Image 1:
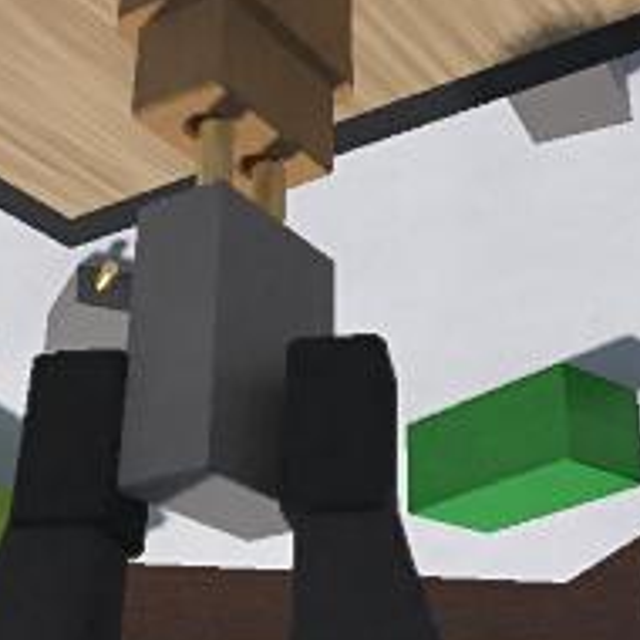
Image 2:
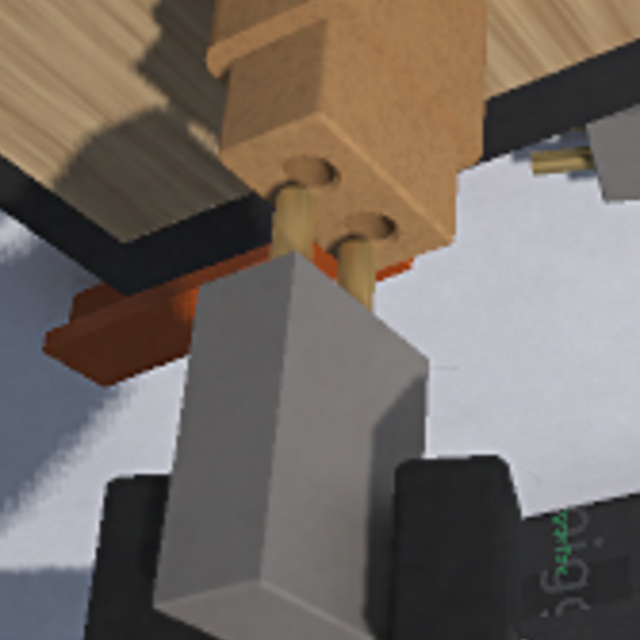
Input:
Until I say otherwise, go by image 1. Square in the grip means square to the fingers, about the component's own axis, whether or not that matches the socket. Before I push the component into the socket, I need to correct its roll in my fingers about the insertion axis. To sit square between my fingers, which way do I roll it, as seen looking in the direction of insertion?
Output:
Clockwise
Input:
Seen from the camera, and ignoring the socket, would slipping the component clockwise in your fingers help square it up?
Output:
Yes
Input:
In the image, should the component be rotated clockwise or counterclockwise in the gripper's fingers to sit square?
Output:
clockwise
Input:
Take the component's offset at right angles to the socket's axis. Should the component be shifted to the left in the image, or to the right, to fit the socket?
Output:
It should be shifted to the left.
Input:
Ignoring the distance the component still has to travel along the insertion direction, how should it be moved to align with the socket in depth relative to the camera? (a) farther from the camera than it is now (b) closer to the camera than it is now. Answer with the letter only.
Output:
a
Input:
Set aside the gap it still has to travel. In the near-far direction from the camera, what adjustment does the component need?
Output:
Move it farther from the camera.
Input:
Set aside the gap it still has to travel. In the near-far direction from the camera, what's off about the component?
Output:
It's too near the camera.
